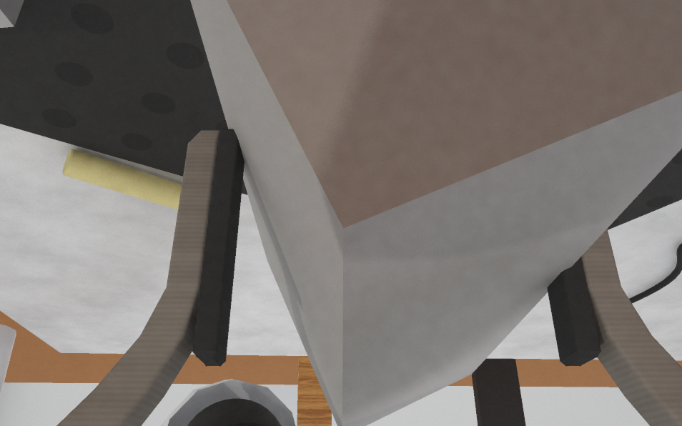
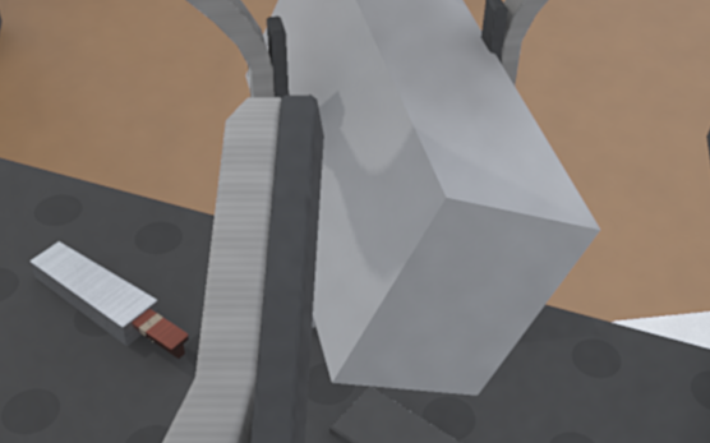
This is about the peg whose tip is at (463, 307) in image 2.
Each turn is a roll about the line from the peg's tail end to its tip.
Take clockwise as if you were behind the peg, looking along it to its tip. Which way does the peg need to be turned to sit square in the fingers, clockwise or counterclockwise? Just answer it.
clockwise
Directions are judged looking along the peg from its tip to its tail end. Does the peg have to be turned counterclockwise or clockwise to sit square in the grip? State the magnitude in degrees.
counterclockwise, 24°
